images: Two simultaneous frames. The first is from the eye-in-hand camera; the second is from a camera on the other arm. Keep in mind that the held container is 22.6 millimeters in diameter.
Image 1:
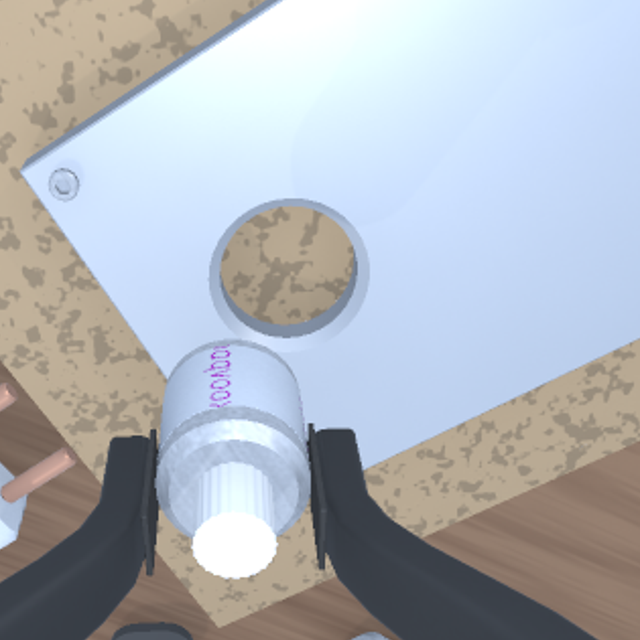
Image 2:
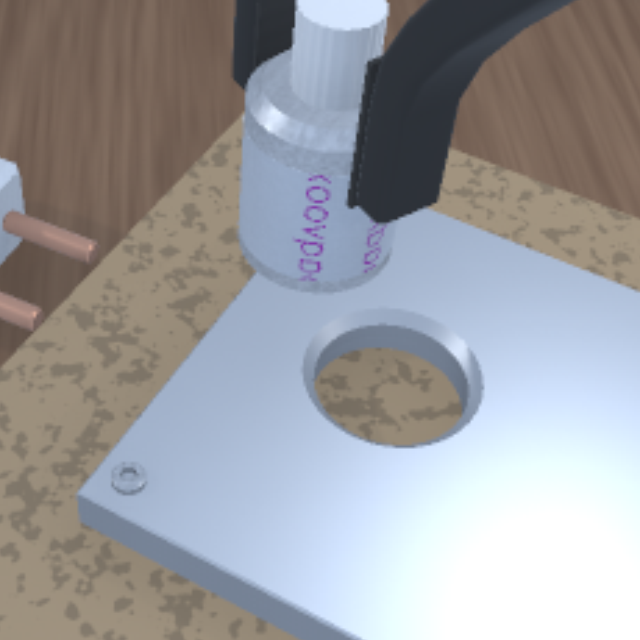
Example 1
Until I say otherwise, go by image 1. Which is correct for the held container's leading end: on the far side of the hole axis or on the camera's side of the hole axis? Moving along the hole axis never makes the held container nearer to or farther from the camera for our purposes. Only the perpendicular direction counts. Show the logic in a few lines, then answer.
Image 1: leading end at (231, 395), hole at (289, 279)
Image 2: leading end at (314, 247), hole at (392, 374)
Let g be the gap along the axis, d the offset away from image 1's camera, and s the offset to the right in image 1
s ≈ -11.6 mm
In image 1 it looks 17.2 mm out along the axis: 0.38 g + 0.92 d + 0.08 s = 17.2
In image 2 it looks 15.9 mm out along the axis: 0.65 g - 0.57 d - 0.5 s = 15.9
Solving: g = 24.1 mm, d = 9.8 mm
Answer: Far side
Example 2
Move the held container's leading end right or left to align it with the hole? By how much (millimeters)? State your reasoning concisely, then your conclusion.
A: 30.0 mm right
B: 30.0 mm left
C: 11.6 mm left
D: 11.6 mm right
Leading end at (231, 395), hole at (289, 279)
Gap along the axis ≈ 24.0 mm
Pushed straight in, it lands at (230, 334)
Its miss has a component of 62.7 px left
Scale that way ≈ 5.42 px/mm
Offset = 62.7 / 5.42 = 11.6 mm
Answer: D
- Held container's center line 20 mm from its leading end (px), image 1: (233, 459)
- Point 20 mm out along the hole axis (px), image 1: (296, 325)
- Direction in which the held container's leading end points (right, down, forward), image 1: [0.00, -0.60, 0.80]
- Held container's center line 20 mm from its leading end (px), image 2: (326, 141)
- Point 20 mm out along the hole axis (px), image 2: (410, 288)
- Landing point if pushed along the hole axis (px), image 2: (301, 353)
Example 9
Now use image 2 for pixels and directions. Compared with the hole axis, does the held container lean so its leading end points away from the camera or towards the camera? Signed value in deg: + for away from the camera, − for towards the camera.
0
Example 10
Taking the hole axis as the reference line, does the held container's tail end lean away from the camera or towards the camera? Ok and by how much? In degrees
0 degrees
